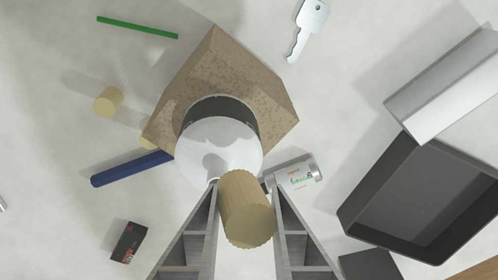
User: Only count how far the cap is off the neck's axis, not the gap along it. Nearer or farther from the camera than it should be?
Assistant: nearer

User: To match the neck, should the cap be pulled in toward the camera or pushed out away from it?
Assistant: Pushed out

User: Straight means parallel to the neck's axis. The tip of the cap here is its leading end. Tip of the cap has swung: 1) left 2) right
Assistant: 1

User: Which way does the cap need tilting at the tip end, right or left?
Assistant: Right

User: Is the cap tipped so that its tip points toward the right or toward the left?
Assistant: Its tip points toward the left.

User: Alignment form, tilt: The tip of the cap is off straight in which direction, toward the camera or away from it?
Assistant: The tip is off straight by 9° away from the camera.

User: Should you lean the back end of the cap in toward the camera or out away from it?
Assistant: away

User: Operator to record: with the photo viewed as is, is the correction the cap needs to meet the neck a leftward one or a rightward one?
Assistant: Leftward
